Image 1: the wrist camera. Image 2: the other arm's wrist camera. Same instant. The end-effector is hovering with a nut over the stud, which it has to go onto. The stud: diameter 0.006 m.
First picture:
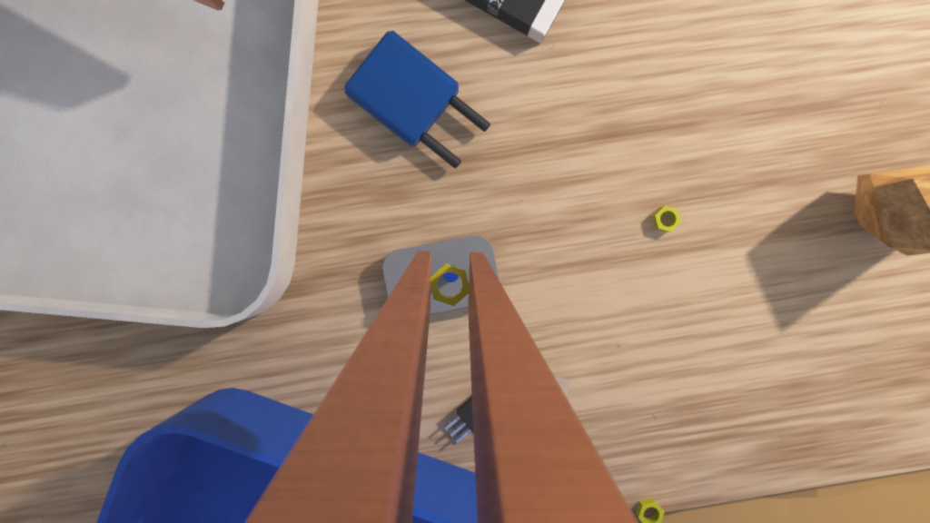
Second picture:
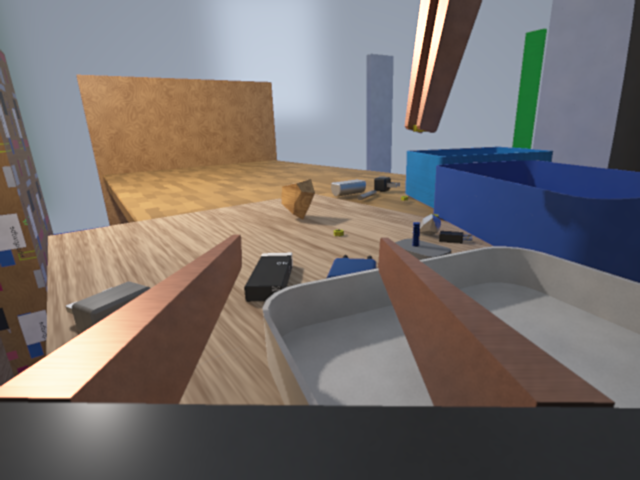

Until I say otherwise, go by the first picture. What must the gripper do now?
It's lined up and straight, so guide it straight on.
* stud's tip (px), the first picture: x=451, y=274
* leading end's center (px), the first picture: x=449, y=284
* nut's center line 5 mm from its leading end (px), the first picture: x=449, y=285
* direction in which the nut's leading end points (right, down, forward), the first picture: [-0.02, -0.02, 1.00]
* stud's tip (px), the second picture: x=416, y=222
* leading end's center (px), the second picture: x=420, y=131
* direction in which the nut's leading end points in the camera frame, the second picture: [0.04, 0.95, 0.30]
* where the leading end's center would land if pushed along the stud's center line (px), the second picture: x=416, y=222
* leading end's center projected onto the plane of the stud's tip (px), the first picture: x=450, y=273
